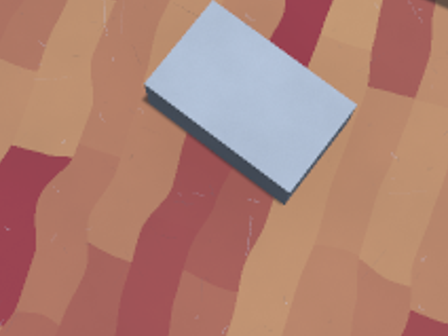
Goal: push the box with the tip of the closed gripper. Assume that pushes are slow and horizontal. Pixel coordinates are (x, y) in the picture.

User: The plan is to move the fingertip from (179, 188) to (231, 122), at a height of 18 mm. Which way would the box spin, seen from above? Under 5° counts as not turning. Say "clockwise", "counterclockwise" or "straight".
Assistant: straight
